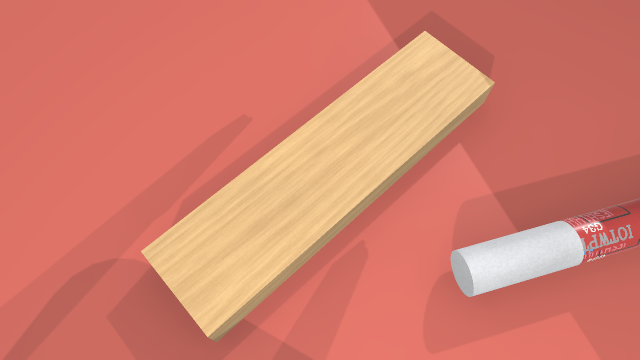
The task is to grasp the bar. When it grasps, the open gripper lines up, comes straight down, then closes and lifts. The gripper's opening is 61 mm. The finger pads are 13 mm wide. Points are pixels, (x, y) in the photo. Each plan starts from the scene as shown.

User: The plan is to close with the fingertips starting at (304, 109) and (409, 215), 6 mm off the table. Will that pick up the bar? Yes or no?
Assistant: Yes

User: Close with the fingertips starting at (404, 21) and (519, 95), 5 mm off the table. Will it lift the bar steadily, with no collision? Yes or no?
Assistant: No

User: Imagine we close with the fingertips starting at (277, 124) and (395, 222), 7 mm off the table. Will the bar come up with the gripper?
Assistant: Yes
